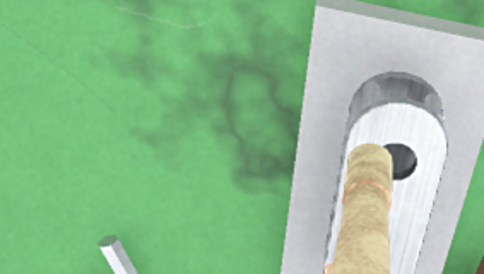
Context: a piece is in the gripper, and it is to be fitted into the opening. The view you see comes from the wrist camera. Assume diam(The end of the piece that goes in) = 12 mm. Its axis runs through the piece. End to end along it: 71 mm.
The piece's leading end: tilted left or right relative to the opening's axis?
Right
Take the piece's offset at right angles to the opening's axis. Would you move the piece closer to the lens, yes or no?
No
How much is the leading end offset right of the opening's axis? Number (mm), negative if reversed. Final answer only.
-7.1
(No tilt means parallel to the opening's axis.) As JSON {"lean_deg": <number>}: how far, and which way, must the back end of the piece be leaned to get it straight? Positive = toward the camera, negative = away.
{"lean_deg": -3}
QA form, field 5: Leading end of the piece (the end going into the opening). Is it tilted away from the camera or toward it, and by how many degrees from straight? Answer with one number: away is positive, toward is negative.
3°
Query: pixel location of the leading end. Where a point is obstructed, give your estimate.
[370, 162]
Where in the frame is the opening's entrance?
[395, 162]
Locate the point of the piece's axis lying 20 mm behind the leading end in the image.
[366, 202]
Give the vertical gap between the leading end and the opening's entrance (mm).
24.8
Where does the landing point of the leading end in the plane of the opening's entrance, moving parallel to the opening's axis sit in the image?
[370, 116]
